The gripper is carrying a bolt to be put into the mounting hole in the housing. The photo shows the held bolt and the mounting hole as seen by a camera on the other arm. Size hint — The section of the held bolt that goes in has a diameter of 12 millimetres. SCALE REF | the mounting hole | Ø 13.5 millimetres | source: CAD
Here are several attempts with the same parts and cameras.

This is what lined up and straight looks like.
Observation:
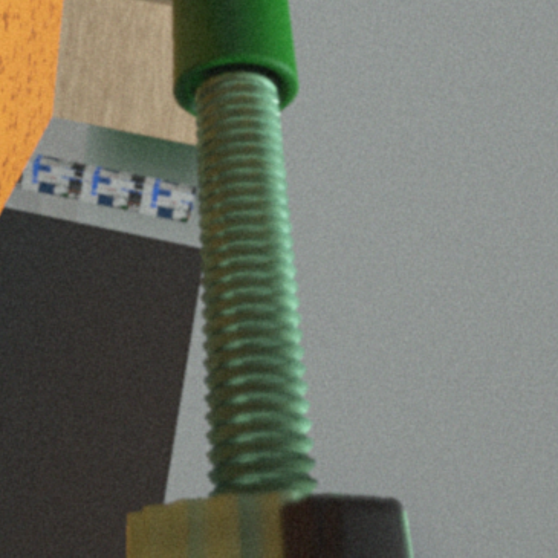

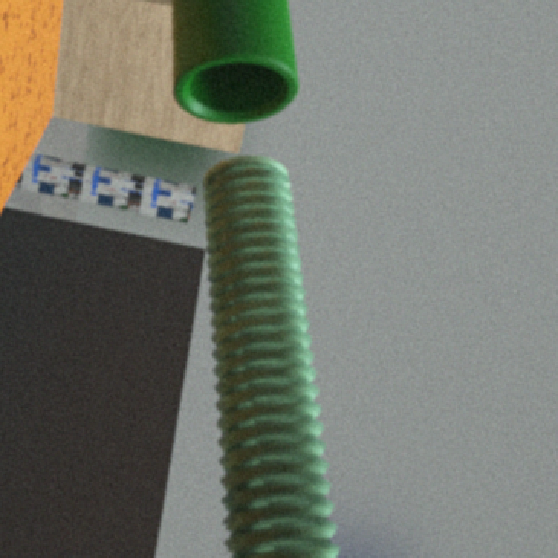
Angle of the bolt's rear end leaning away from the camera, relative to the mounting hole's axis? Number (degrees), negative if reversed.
-3
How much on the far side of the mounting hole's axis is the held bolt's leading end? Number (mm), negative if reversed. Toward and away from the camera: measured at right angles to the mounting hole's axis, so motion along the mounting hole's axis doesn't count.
+2.6
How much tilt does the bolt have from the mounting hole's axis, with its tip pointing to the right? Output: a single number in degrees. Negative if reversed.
-1
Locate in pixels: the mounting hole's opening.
[235, 92]
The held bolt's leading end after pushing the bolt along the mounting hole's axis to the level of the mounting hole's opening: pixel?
[240, 102]

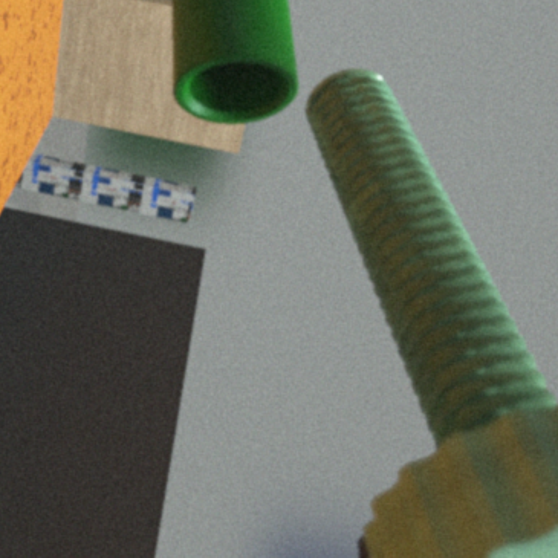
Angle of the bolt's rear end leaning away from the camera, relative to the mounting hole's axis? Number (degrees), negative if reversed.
-16
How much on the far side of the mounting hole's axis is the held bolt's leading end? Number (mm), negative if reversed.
-1.8
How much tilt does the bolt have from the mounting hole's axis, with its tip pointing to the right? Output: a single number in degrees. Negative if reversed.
-9
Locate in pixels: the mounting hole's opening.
[235, 92]
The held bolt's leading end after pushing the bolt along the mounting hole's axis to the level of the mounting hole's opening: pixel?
[342, 75]

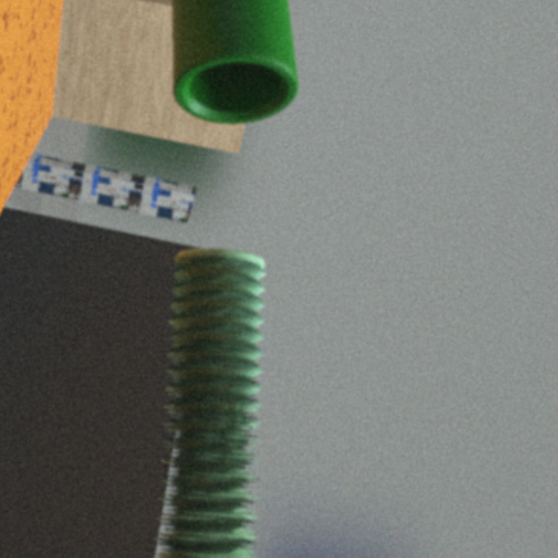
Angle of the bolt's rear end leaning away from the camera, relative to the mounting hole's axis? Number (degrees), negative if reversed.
+10
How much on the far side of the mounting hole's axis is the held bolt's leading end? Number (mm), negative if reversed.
+3.3
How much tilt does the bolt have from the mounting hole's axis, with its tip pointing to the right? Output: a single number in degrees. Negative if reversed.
+6
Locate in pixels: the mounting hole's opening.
[235, 92]
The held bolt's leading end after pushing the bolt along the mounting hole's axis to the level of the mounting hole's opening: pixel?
[212, 106]

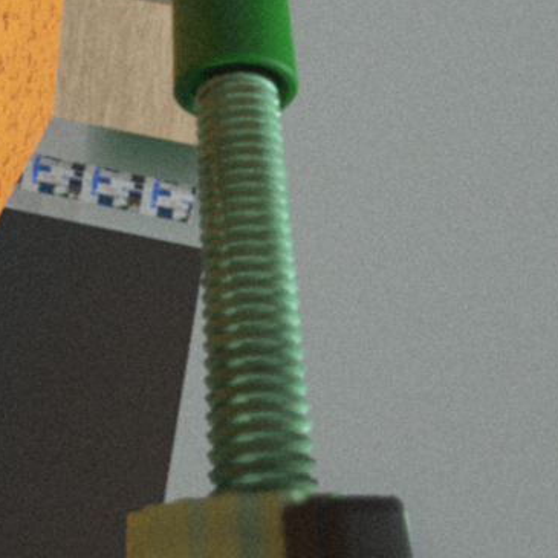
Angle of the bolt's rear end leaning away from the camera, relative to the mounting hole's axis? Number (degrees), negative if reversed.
0
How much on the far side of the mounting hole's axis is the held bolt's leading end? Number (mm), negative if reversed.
+0.2
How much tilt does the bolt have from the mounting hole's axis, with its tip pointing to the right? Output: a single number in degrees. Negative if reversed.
0
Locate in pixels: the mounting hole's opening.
[235, 92]
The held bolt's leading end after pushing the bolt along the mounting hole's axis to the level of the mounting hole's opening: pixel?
[236, 93]

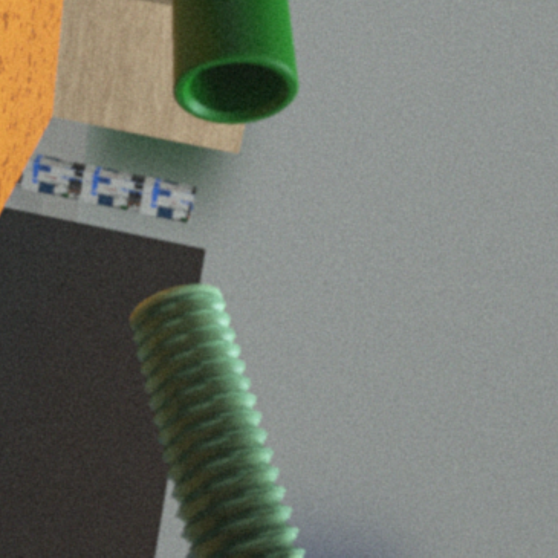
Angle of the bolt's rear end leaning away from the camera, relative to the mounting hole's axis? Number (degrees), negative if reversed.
-2
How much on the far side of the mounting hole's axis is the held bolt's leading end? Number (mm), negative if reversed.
+1.6
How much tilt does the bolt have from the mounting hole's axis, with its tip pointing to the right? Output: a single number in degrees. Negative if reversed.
-15
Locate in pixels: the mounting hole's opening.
[235, 92]
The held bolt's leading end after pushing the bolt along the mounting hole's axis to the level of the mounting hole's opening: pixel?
[172, 101]

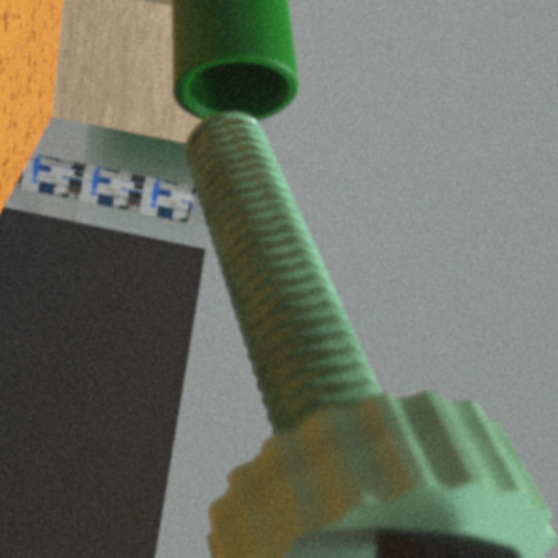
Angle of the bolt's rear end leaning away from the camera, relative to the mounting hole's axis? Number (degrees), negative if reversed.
-21
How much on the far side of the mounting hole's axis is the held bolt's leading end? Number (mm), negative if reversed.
+5.5
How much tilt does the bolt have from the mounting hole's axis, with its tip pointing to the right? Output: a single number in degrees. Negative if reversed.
-12
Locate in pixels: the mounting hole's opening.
[235, 92]
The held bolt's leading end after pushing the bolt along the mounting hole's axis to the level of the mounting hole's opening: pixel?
[222, 113]

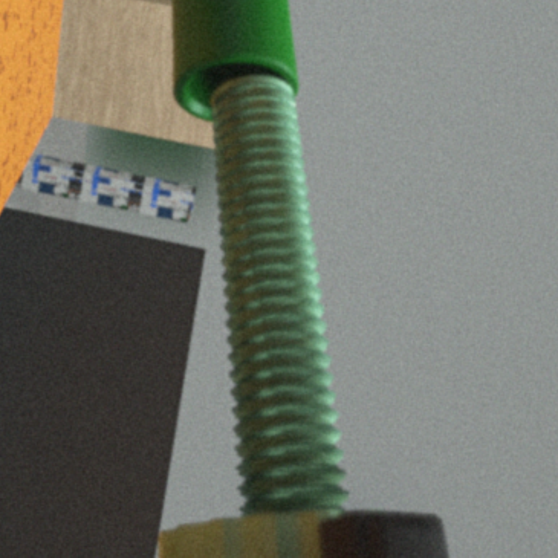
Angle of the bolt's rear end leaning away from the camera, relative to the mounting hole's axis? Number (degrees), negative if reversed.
+1
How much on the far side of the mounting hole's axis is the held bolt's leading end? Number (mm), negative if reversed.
-0.8
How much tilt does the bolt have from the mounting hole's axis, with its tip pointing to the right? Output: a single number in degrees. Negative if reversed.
-1
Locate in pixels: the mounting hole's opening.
[235, 92]
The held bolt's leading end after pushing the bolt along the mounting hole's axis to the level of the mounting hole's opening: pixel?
[251, 88]
